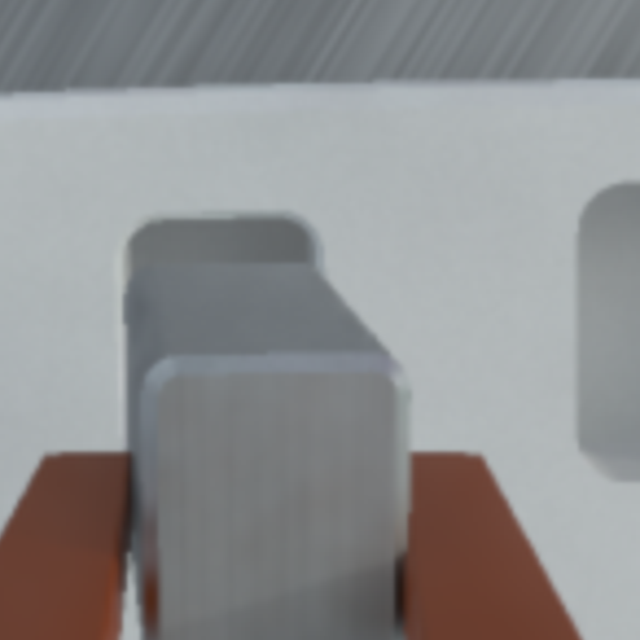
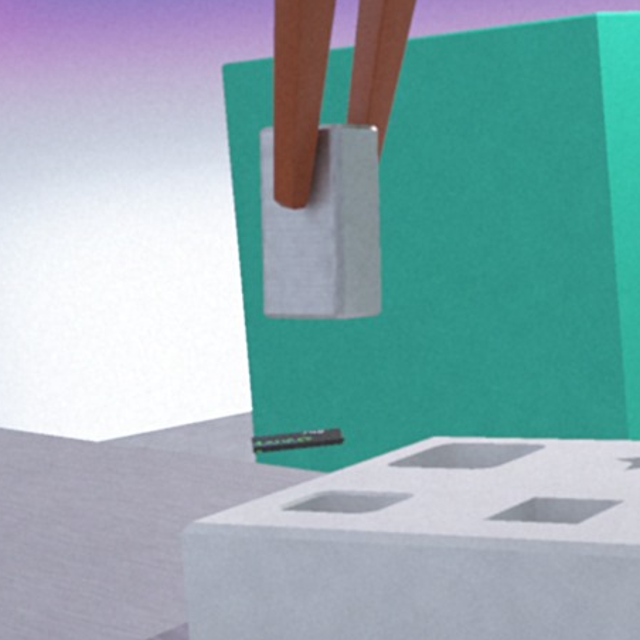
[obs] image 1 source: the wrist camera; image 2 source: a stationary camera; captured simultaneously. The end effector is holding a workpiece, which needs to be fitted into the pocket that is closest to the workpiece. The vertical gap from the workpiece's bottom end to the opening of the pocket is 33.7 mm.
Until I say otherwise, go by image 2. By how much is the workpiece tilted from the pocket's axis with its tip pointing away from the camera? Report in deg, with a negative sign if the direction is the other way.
-2

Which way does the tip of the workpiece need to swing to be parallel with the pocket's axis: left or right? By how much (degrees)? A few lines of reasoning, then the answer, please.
Tip at (322, 316)
30 mm back along its center line: (319, 149)
If it were straight, that would be at (308, 150)
The difference has a component of 10.2 px right
At about 5.59 px/mm, that's 10.2 / 5.59 = 1.8 mm
Its tail end leans asin(1.8 / 30) = 3° that way, so its tip points left
Final answer: 3° right

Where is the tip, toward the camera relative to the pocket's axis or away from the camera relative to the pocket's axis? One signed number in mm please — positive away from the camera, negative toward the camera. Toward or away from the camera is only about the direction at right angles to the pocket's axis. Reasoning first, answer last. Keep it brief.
Tip at (322, 316), pocket at (345, 501)
Gap along the axis ≈ 33.7 mm
Pushed straight in, it lands at (338, 501)
Its miss has a component of 1.0 px away from the camera
Scale that way ≈ 1.08 px/mm
Offset = 1.0 / 1.08 = 0.9 mm
Final answer: 0.9

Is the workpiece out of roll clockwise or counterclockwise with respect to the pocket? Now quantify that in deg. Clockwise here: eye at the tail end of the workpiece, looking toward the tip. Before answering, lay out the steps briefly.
Across its tip, its midline runs from (286, 315) to (360, 316)
Matched to the pocket, that would run from (285, 315) to (360, 316)
So it's rolled about 1° clockwise
Final answer: 1° clockwise
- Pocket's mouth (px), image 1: (222, 344)
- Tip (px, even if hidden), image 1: (225, 398)
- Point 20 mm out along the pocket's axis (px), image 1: (223, 385)
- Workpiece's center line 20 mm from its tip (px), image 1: (252, 469)
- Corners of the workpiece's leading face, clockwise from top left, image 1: (135, 275), (315, 273), (313, 517), (138, 521)
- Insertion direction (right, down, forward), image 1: [-0.03, -0.22, 0.98]
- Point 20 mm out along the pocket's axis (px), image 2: (336, 391)
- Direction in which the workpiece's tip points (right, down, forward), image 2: [0.02, 1.00, 0.01]
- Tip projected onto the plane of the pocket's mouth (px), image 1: (222, 325)

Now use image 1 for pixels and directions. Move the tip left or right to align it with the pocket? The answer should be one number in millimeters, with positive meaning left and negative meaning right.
0.0
